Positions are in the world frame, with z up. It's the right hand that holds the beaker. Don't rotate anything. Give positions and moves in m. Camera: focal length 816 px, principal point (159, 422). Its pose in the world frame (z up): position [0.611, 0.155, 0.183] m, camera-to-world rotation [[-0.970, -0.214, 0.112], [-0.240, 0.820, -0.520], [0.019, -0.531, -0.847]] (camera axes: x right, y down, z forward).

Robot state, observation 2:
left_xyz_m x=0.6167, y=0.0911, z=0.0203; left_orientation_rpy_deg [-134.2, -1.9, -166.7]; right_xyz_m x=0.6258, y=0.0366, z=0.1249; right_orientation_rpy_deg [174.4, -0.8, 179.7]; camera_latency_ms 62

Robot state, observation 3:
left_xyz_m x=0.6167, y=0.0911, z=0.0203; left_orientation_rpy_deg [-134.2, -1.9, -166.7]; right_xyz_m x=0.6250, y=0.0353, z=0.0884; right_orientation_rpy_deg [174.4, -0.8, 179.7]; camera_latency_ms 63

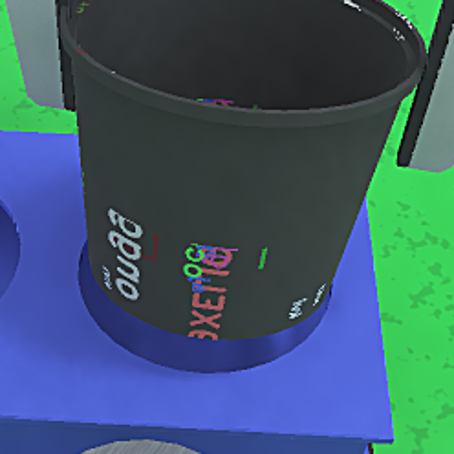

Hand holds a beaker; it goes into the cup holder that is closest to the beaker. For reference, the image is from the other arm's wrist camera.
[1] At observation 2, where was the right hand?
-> x=0.6258, y=0.0366, z=0.1249

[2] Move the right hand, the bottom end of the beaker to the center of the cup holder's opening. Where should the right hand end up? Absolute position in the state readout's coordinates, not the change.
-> x=0.6265, y=0.0315, z=0.0808

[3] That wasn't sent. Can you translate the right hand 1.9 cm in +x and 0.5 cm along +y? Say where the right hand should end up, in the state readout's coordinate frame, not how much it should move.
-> x=0.6440, y=0.0403, z=0.0884
